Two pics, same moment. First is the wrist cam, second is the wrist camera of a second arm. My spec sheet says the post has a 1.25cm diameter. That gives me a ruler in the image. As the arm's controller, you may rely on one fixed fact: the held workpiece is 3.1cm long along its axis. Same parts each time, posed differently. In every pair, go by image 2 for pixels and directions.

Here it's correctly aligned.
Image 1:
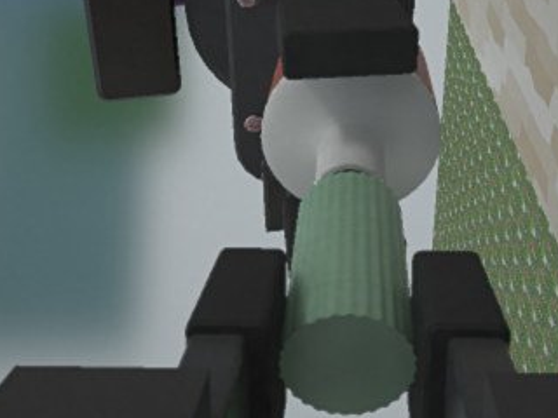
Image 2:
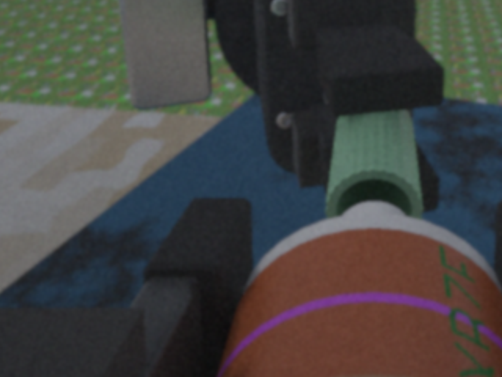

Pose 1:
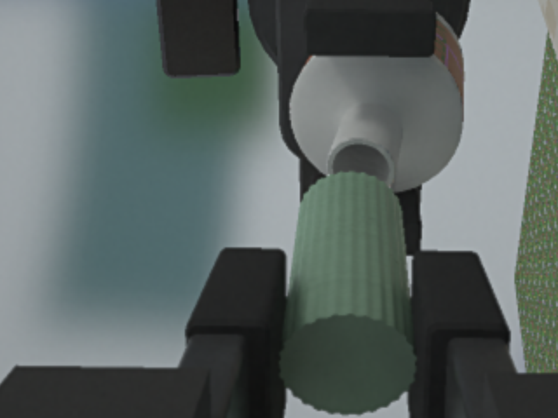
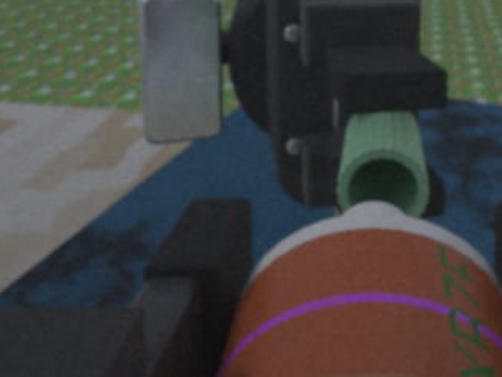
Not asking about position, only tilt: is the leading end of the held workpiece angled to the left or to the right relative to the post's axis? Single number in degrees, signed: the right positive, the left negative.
-0.3

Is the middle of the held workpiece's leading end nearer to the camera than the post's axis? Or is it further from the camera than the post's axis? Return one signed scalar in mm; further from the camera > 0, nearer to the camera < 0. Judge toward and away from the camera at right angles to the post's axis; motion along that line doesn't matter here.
0
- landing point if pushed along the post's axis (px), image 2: x=383, y=233
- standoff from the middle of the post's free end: 12 mm

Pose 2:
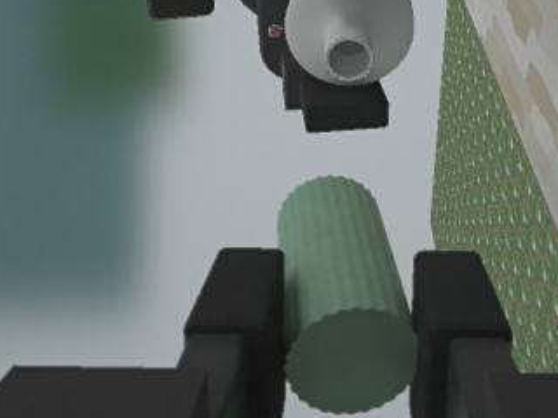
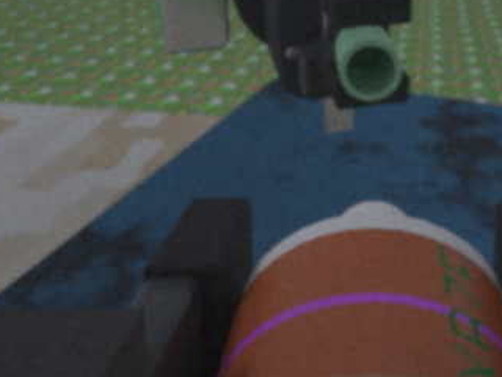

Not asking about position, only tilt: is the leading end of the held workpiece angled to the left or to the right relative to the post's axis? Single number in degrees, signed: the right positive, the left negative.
5.3

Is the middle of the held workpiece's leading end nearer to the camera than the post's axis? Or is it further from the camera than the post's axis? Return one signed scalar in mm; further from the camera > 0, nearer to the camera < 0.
-3
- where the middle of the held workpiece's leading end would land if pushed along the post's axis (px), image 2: x=367, y=220
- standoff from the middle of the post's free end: 64 mm

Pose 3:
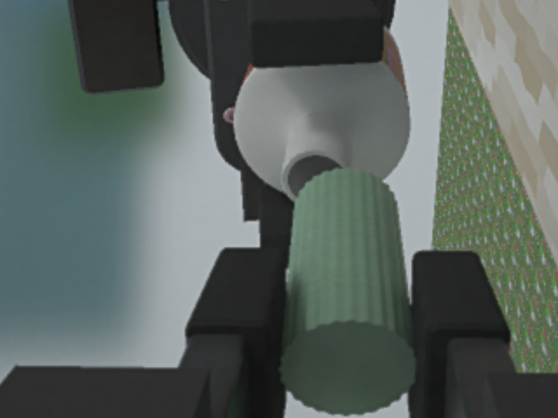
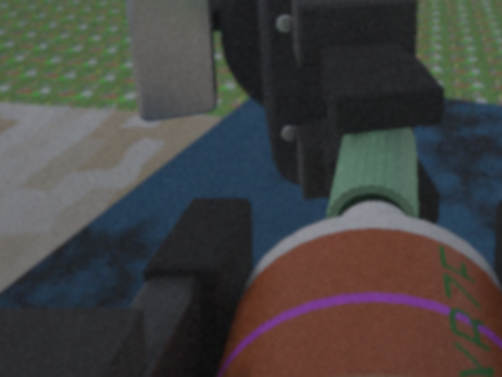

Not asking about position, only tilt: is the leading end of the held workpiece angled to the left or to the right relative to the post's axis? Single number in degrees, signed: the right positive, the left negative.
-2.7

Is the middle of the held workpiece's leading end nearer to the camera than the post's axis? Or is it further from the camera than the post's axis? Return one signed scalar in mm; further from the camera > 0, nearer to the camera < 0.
5
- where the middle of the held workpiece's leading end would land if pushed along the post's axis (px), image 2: x=371, y=260
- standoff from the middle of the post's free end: 9 mm

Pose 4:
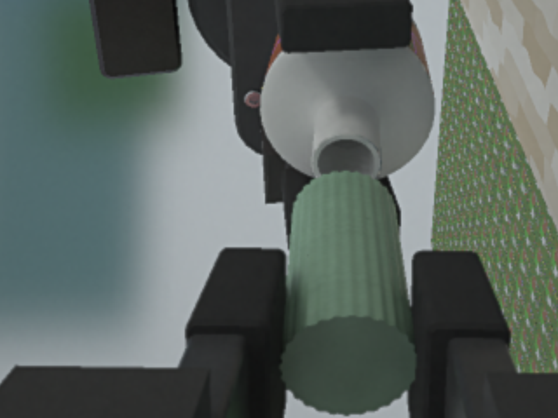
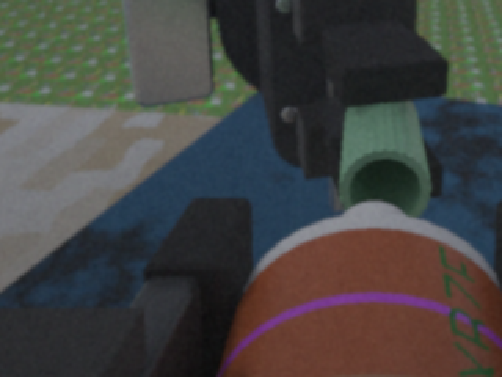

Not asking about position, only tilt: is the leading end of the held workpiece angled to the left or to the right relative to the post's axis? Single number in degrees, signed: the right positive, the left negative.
1.1

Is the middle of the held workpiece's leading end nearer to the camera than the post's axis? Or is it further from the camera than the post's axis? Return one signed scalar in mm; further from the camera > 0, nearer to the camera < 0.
0
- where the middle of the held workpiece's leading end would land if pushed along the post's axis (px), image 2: x=386, y=232
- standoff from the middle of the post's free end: 12 mm

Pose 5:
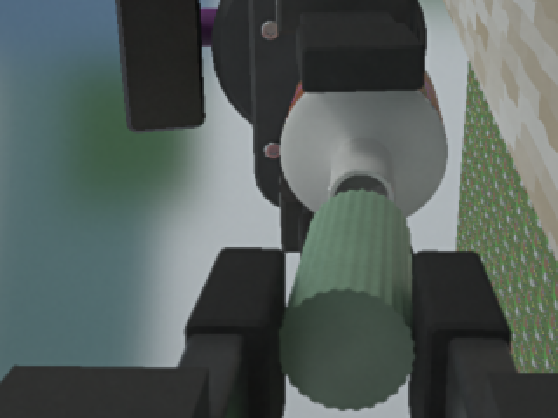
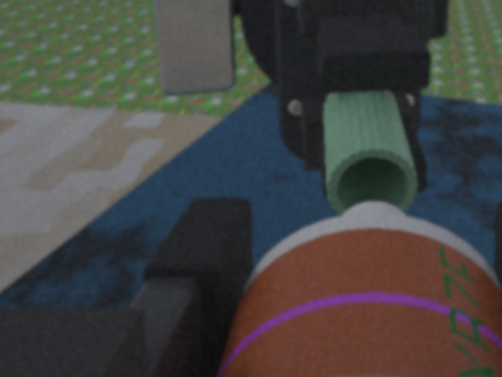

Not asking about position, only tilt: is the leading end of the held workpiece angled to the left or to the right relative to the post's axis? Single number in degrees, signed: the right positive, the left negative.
5.8

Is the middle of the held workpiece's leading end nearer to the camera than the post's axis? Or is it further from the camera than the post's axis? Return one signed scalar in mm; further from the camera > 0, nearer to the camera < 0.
0
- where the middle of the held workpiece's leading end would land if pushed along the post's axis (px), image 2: x=372, y=233
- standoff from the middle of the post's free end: 13 mm
